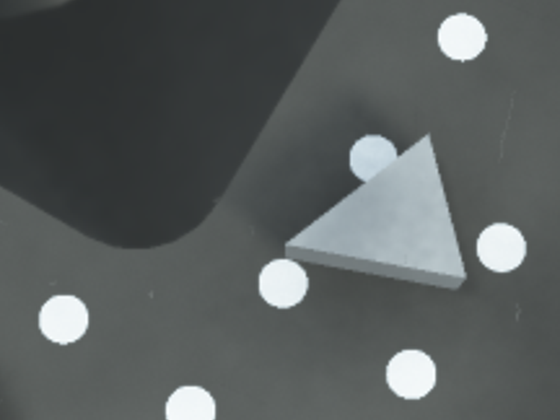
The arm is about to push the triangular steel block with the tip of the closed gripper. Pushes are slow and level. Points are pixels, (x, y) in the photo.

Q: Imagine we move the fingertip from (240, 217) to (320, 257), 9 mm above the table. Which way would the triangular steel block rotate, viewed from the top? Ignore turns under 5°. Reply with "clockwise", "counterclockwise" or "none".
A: counterclockwise
